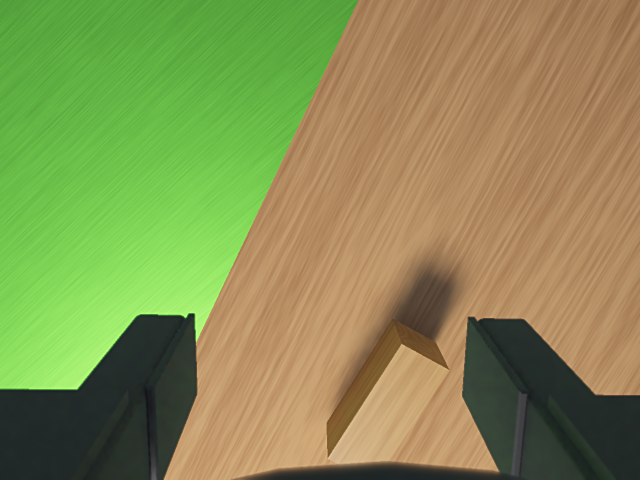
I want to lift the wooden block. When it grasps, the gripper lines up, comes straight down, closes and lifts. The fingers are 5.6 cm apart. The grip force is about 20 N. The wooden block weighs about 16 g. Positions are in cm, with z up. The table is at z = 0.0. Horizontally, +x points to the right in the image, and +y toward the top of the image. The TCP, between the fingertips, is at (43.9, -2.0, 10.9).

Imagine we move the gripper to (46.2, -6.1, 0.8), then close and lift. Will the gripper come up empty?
No.
